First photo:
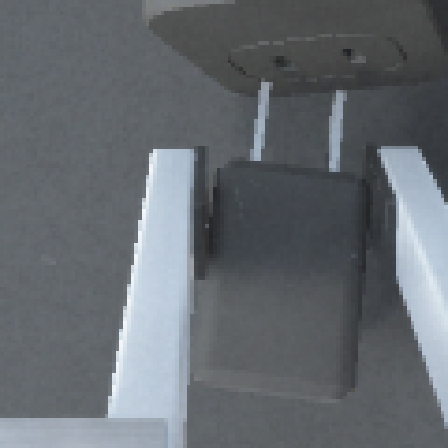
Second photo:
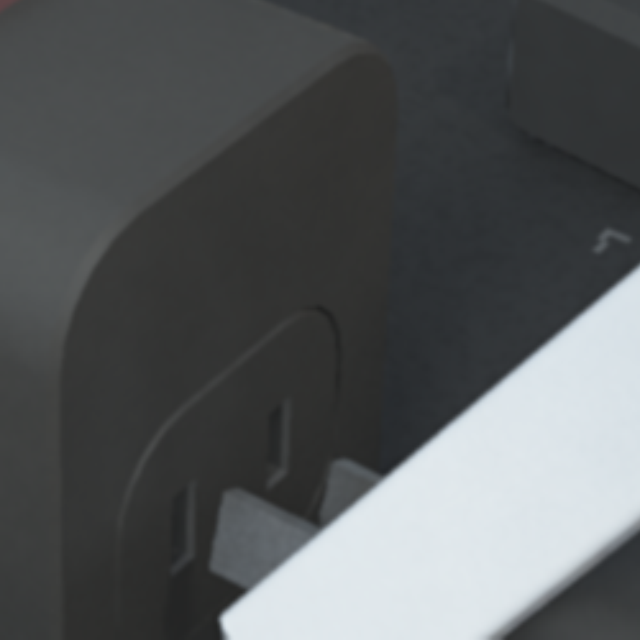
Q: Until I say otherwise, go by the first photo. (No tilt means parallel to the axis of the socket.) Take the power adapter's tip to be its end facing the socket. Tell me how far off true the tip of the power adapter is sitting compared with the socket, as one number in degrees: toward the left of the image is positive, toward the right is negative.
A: -8°
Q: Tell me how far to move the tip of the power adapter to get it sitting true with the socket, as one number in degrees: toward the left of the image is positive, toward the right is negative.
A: 8°
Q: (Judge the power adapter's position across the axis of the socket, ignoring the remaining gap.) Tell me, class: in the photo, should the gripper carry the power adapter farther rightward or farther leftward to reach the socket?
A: It should carry it farther rightward.
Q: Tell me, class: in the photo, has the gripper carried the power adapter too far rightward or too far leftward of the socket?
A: It has carried it too far leftward.
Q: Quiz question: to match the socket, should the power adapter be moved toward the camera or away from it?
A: Away from it
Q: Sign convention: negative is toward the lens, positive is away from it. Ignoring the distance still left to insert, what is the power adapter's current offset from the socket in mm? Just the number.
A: -1.2
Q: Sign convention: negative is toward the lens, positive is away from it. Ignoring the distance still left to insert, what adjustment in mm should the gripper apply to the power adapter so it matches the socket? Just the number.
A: 1.2
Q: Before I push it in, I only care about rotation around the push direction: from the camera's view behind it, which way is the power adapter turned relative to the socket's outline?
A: Clockwise
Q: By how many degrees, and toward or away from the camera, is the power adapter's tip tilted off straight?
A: 3 degrees, away from the camera.
